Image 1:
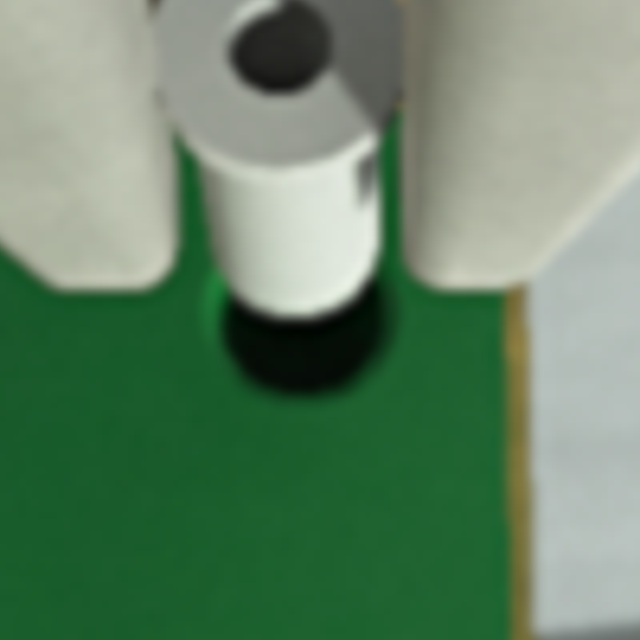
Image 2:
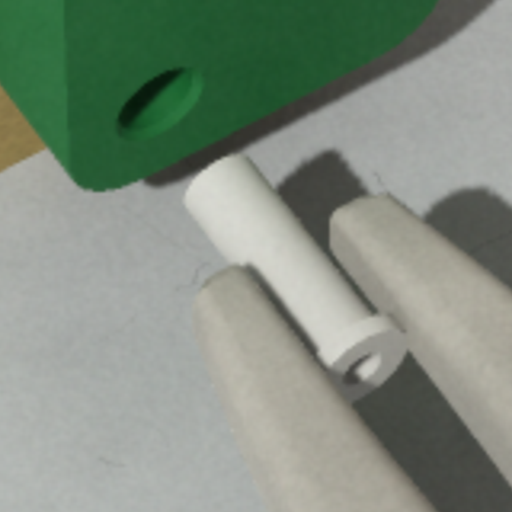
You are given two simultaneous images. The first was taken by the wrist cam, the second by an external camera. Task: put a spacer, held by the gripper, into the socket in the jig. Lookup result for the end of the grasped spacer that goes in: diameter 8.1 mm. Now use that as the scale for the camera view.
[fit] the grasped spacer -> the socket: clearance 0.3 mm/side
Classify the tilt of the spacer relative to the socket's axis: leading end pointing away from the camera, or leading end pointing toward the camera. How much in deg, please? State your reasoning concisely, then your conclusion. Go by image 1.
Leading end at (294, 235)
20 mm back along its center line: (283, 94)
If it were straight, that would be at (283, 94)
The difference has a component of 0.0 px away from the camera
At about 21.68 px/mm, that's 0.0 / 21.68 = 0.0 mm
Its tail end leans asin(0.0 / 20) = 0° that way
Answer: 0°
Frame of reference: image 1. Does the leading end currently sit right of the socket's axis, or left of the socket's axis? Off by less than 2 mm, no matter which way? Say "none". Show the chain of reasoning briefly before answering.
Leading end at (294, 235), socket at (300, 312)
Gap along the axis ≈ 10.8 mm
Pushed straight in, it lands at (299, 299)
Its miss has a component of 0.3 px left
Scale that way ≈ 19.3 px/mm
Offset = 0.3 / 19.3 = 0.0 mm
Answer: none
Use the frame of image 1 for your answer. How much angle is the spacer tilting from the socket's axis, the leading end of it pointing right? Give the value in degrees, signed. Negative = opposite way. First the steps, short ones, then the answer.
Leading end at (294, 235)
20 mm back along its center line: (283, 94)
If it were straight, that would be at (283, 94)
The difference has a component of 0.0 px left
At about 22.97 px/mm, that's 0.0 / 22.97 = 0.0 mm
Its tail end leans asin(0.0 / 20) = 0° that way
Answer: 0
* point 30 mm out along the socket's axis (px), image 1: (285, 116)
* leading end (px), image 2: (218, 183)
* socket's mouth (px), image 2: (159, 104)
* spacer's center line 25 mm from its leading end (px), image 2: (356, 362)
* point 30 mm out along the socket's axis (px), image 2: (323, 316)
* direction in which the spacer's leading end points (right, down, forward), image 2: [-0.58, -0.70, 0.41]
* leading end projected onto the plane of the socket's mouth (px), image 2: (160, 108)
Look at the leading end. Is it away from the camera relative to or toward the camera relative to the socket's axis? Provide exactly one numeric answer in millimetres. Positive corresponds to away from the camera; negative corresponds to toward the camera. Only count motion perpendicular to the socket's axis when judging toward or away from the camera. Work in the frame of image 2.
0.7
